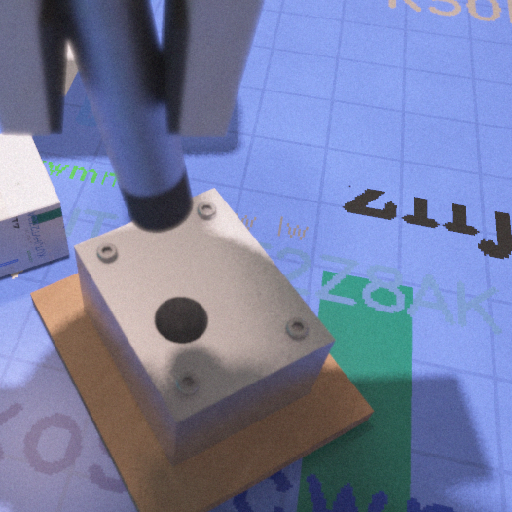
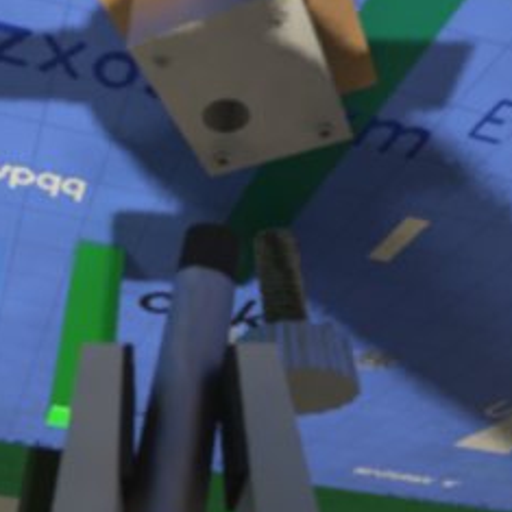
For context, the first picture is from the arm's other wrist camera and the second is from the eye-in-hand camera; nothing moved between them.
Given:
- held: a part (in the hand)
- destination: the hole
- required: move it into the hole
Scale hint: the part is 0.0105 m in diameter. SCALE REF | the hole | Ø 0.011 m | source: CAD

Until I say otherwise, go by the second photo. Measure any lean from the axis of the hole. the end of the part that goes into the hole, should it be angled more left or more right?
left
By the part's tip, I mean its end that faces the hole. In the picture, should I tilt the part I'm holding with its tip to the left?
Yes
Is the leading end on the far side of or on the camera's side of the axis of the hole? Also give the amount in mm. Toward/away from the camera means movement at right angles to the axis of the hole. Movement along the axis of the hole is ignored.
camera's side, 2 mm
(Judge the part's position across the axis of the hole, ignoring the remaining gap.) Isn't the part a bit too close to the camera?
Yes
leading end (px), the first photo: (161, 207)
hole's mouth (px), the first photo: (181, 319)
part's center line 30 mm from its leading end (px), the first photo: (117, 53)
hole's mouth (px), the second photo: (226, 116)
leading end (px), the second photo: (213, 238)
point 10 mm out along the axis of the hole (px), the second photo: (228, 148)
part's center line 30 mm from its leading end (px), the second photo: (181, 416)
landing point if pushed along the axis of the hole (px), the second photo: (207, 111)
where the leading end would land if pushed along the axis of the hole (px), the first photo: (159, 314)
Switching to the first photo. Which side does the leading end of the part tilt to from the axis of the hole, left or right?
right
